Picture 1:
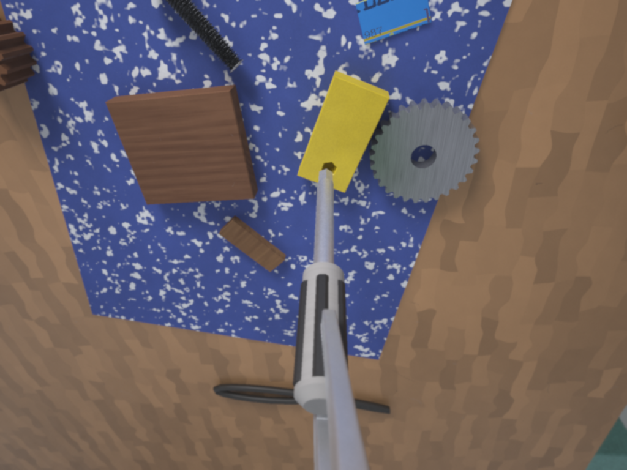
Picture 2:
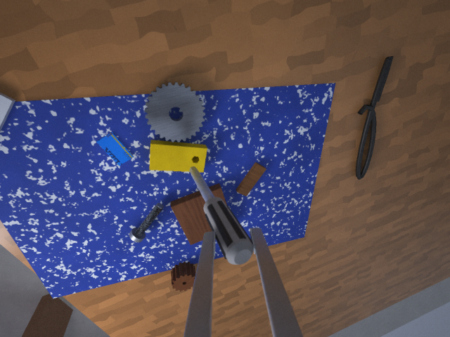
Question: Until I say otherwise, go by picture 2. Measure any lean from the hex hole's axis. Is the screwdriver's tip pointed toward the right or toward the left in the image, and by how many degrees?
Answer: Toward the left, 6°

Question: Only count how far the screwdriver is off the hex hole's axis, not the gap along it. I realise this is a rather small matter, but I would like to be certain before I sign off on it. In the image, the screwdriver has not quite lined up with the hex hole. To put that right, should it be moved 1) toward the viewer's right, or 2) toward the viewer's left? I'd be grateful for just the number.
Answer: 1

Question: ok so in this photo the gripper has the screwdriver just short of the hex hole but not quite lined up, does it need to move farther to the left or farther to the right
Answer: farther to the right

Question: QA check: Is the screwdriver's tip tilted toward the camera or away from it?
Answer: The tip is tilted 2° away from the camera.

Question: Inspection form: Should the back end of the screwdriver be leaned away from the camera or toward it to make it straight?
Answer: The back end should be leaned 2° away from the camera.

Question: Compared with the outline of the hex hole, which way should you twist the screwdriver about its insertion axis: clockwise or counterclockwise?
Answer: Twist it clockwise.

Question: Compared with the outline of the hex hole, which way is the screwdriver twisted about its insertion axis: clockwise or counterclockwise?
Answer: It's twisted counterclockwise.

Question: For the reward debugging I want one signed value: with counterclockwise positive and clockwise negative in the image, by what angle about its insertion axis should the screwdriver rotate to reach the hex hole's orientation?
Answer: -15°
